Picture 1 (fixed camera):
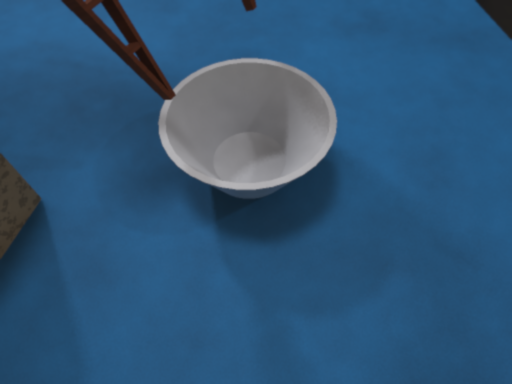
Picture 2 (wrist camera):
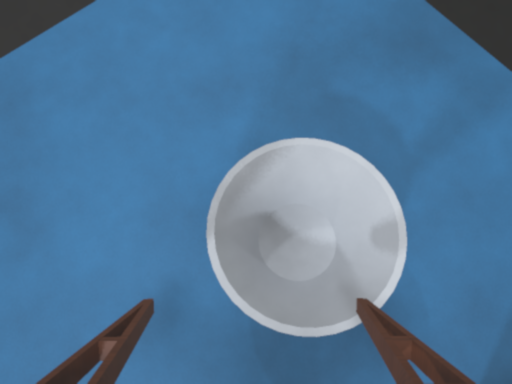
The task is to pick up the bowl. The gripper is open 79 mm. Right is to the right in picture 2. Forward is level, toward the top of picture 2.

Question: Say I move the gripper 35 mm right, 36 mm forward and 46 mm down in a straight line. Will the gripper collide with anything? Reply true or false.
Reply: true
